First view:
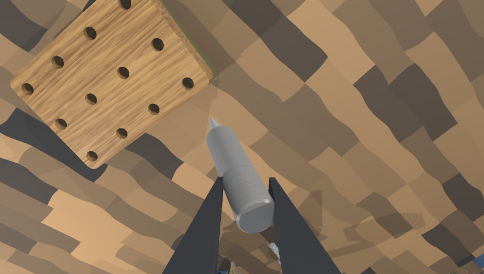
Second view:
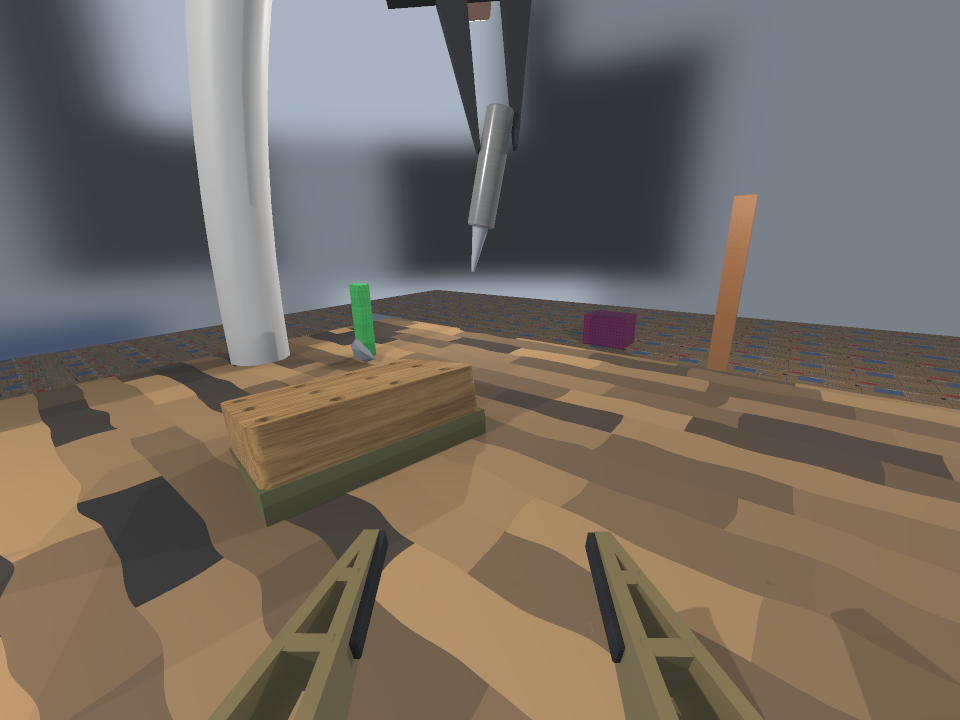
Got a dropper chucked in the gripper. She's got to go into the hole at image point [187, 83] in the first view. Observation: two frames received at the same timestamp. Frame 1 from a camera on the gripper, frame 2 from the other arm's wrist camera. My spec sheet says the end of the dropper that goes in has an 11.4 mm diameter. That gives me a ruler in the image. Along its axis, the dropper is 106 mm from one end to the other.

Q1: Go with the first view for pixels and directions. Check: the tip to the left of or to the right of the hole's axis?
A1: right
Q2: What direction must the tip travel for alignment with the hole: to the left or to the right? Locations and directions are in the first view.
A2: left
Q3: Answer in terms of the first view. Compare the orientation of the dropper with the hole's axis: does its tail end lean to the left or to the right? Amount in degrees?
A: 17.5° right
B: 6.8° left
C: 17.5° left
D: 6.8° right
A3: A
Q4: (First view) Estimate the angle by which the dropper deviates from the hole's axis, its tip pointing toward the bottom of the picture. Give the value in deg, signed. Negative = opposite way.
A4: -7.8
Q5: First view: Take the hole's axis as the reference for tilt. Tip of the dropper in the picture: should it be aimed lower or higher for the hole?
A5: lower
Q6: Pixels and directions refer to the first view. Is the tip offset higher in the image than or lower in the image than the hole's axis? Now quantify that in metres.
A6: lower, 0.0143 m
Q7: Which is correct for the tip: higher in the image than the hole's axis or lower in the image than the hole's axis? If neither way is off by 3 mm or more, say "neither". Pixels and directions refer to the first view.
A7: lower
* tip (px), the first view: (211, 119)
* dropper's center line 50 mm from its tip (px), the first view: (227, 152)
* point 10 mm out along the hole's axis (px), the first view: (185, 85)
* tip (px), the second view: (472, 271)
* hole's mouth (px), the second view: (445, 368)
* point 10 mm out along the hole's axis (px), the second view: (443, 356)
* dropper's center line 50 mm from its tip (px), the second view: (485, 199)
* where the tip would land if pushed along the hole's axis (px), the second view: (485, 366)
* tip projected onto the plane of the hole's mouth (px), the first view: (220, 98)
